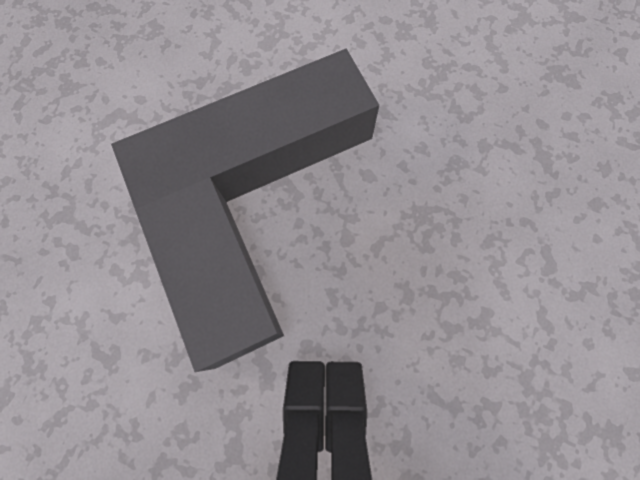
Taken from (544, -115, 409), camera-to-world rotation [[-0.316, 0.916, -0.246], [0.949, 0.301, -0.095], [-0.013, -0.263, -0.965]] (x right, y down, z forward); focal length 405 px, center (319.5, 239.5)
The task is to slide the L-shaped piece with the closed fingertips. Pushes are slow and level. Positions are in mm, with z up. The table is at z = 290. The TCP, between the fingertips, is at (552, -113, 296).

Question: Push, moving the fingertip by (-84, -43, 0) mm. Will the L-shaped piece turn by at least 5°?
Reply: Yes.

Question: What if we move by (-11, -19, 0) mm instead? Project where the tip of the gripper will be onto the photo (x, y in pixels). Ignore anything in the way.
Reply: (271, 318)
